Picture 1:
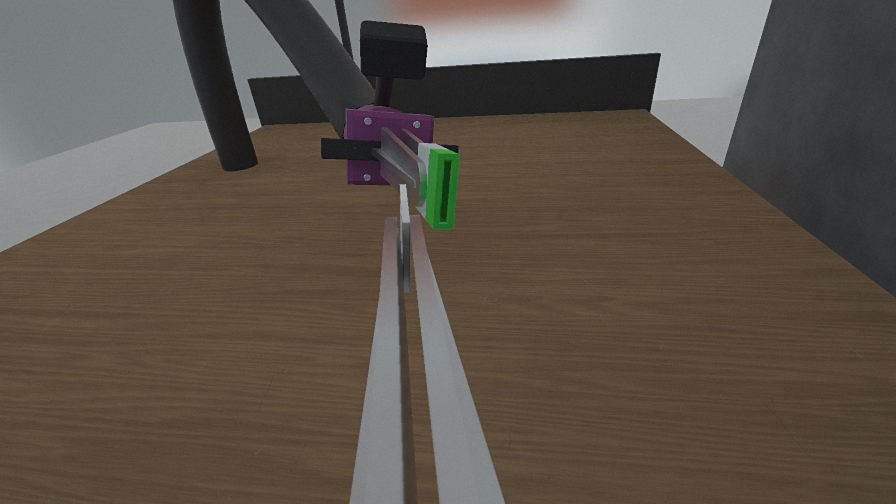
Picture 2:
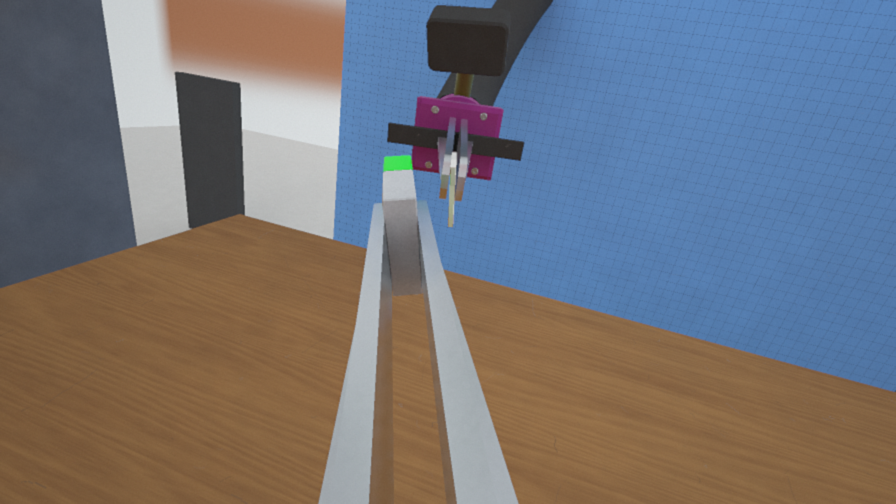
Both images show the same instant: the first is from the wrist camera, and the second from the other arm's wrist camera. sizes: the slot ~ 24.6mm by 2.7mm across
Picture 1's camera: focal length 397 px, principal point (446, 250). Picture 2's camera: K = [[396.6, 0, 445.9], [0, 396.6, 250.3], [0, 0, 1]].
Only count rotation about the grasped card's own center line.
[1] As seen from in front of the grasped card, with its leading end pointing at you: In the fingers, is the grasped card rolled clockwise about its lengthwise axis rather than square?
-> no
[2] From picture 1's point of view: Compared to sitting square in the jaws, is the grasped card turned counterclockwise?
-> no
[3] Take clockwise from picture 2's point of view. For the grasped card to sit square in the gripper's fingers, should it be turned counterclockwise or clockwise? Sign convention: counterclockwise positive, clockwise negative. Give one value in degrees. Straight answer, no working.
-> -5
